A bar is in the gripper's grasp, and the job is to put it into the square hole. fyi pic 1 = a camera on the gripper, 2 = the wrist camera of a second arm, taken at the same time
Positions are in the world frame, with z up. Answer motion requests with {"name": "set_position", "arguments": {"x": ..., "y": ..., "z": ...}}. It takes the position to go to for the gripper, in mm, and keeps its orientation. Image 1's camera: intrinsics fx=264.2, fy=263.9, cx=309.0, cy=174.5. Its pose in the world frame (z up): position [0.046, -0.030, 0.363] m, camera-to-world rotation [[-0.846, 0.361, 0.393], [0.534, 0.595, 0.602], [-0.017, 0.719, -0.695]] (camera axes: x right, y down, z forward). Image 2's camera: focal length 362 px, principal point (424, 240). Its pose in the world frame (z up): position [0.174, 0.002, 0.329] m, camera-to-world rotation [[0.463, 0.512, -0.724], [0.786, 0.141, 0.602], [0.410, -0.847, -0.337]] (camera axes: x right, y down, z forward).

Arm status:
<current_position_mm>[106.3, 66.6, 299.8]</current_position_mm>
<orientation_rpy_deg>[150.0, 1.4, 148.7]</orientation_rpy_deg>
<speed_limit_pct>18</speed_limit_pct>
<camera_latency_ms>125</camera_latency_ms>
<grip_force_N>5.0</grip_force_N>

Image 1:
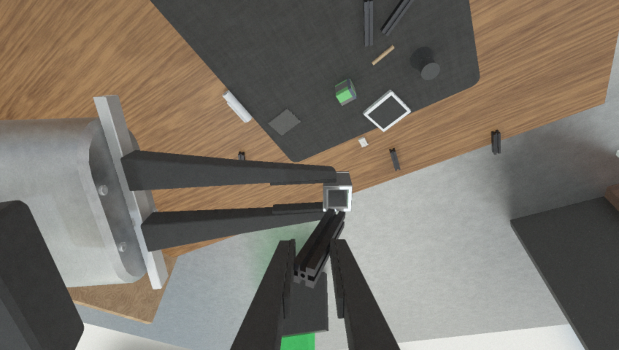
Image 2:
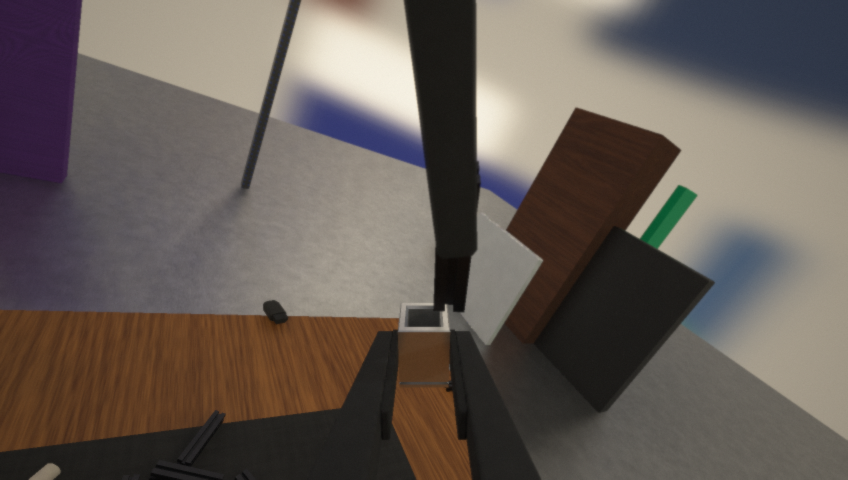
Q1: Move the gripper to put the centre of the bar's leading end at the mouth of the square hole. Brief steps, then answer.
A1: Now at [106.3, 66.6, 299.8]
Move by [-3.2, -3.5, -9.8]
x: 106.3 - 3.2 = 103.1
y: 66.6 - 3.5 = 63.1
z: 299.8 - 9.8 = 290.0
Answer: {"name": "set_position", "arguments": {"x": 103.1, "y": 63.1, "z": 290.0}}
